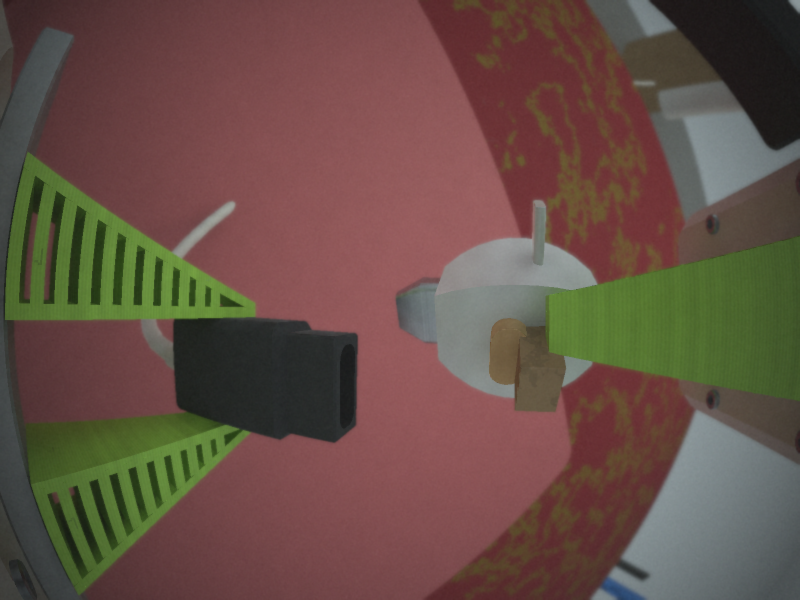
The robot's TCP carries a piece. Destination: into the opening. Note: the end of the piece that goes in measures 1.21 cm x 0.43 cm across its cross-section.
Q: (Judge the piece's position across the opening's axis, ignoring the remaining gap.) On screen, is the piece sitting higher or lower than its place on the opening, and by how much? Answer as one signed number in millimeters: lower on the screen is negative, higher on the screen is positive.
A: +13.6 mm
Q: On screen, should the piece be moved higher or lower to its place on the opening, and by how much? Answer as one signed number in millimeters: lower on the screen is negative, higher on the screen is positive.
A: -13.6 mm
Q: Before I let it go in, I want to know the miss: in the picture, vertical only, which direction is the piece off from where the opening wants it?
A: Up
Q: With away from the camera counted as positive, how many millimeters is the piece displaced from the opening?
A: 6.9 mm
